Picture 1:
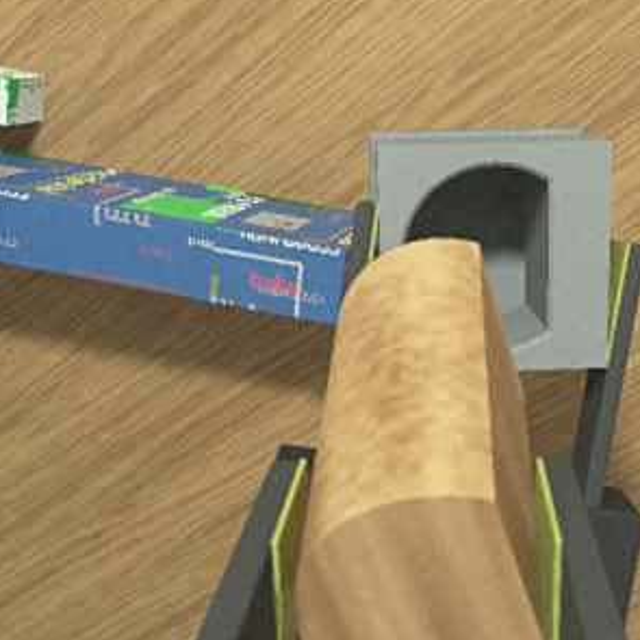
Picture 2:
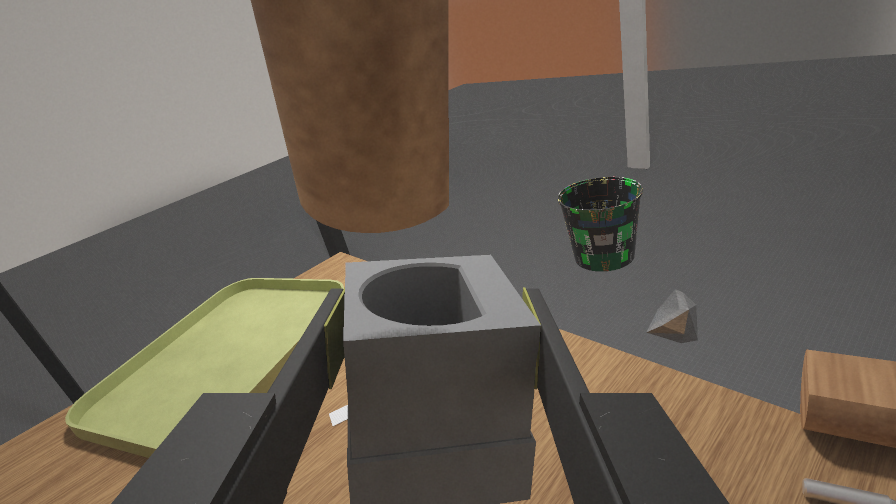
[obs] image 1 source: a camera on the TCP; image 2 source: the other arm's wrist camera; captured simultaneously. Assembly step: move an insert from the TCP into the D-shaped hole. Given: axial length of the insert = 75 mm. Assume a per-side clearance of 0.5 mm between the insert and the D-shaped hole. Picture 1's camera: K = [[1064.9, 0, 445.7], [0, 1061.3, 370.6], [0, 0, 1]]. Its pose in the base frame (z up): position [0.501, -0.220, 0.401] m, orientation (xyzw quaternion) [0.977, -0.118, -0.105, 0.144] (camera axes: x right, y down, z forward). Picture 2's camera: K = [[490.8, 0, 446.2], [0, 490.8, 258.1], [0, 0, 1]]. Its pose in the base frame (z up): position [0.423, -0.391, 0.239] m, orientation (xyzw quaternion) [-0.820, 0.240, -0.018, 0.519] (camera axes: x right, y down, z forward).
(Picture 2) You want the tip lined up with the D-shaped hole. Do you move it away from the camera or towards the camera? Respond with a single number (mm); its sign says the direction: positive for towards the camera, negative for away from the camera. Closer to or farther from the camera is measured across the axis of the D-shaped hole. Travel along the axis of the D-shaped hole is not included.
-10
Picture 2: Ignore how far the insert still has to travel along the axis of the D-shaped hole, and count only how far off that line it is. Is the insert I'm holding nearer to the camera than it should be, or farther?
It's nearer than it should be.
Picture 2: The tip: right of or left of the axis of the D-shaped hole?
left
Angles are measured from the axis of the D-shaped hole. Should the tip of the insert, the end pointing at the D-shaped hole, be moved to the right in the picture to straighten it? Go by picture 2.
No
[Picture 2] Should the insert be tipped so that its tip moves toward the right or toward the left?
Its tip should move toward the left.
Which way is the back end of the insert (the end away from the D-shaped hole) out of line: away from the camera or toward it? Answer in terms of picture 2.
Toward it
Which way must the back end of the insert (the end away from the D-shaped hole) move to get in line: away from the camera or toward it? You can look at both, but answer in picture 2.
Away from the camera
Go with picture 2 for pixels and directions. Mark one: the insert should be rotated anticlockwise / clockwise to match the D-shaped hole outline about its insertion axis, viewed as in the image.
clockwise
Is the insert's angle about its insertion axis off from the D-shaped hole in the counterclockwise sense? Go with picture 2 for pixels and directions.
Yes.
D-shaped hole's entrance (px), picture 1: [495, 260]
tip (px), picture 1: [443, 333]
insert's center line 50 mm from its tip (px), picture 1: [443, 495]
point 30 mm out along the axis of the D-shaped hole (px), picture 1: [513, 281]
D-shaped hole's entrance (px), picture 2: [430, 289]
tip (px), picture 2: [379, 184]
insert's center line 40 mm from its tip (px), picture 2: [361, 22]
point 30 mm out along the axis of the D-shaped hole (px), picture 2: [430, 196]
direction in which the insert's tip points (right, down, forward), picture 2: [0.01, 0.75, 0.66]
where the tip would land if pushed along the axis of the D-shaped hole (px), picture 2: [384, 306]
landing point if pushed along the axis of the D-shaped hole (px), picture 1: [431, 300]
